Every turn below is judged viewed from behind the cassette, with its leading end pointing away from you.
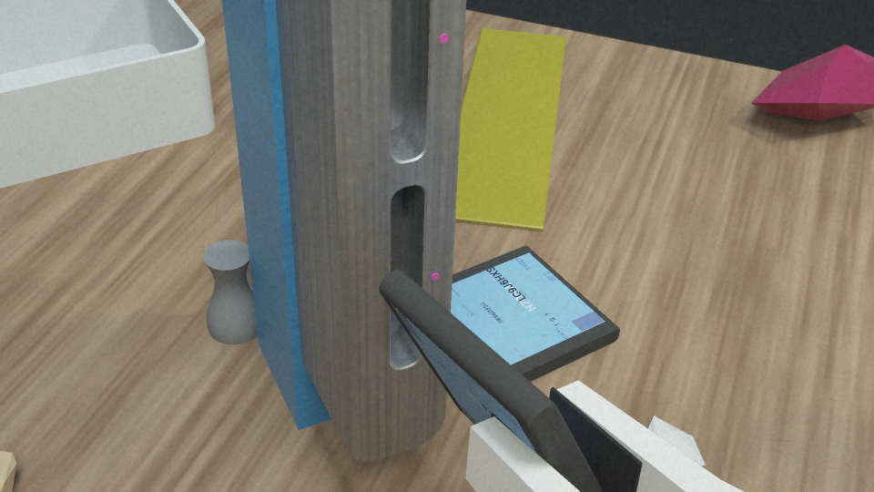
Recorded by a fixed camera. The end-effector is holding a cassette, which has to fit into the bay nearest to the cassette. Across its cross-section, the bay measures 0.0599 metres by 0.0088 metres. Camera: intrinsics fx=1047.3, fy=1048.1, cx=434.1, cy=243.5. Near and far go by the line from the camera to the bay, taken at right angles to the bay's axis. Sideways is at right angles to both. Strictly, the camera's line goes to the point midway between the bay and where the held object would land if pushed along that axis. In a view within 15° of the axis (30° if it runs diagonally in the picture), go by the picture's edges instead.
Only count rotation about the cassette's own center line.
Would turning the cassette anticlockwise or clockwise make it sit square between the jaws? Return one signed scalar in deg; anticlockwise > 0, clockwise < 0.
-29.5
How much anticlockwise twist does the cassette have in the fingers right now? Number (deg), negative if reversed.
29.5
